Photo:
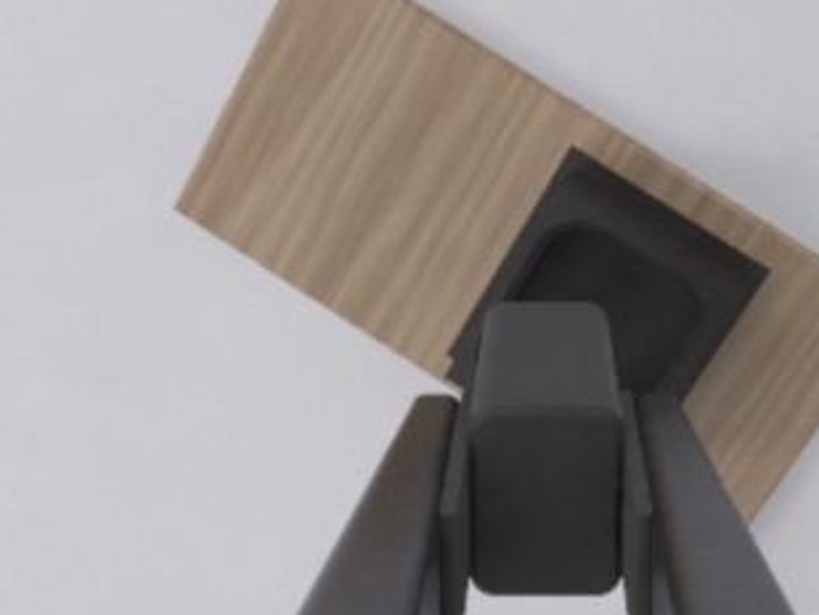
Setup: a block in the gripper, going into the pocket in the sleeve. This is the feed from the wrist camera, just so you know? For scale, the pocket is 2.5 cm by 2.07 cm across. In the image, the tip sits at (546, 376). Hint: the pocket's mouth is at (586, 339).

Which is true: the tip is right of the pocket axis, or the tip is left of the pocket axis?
left

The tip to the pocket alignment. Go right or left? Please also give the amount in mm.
right, 4.0 mm

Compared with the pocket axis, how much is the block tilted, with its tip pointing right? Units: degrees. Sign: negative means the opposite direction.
-13.5

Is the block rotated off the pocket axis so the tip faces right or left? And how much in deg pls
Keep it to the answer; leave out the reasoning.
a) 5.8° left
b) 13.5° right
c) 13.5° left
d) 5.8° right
c

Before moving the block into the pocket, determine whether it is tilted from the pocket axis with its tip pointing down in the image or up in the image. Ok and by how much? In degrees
down, 5.0°

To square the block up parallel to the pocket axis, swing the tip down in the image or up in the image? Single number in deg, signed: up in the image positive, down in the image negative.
5.0

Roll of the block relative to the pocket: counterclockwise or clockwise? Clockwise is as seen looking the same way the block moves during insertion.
counterclockwise

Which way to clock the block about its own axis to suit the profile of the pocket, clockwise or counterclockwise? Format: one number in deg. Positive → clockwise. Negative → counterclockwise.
30.5

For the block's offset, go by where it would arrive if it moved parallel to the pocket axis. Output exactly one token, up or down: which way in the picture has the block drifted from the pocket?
down

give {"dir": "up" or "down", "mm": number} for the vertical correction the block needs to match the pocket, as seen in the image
{"dir": "up", "mm": 3.3}
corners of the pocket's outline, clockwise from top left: (565, 213), (710, 305), (607, 461), (469, 372)
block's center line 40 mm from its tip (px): (546, 489)
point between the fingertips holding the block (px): (546, 458)
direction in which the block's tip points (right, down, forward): [0.00, -0.16, 0.99]
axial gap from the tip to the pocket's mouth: 5.1 mm
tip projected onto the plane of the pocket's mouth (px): (555, 362)
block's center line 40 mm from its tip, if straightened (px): (450, 518)
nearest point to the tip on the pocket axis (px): (577, 353)
